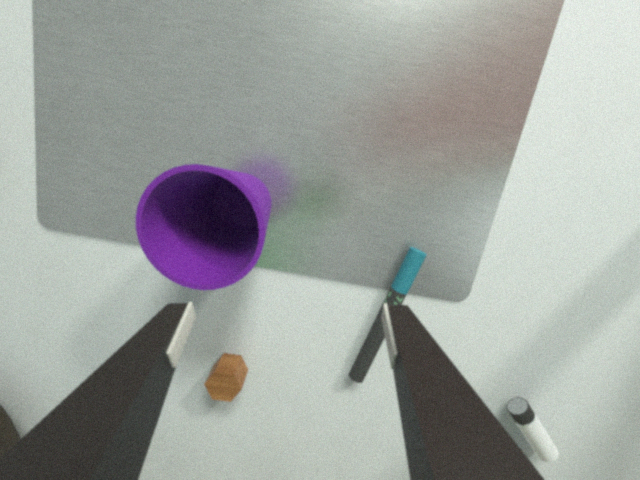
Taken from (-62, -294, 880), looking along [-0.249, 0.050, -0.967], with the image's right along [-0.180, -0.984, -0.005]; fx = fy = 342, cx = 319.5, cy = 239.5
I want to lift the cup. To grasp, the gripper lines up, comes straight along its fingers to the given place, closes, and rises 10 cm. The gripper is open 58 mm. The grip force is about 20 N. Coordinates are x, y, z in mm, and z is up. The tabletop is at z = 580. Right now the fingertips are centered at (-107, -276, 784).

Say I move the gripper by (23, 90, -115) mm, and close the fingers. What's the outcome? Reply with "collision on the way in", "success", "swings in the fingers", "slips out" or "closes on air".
success

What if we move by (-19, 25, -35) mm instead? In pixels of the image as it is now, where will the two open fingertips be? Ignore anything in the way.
(180, 322) and (316, 323)

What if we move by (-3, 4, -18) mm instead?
(204, 297) and (364, 298)

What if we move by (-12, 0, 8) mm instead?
(195, 357) and (392, 359)
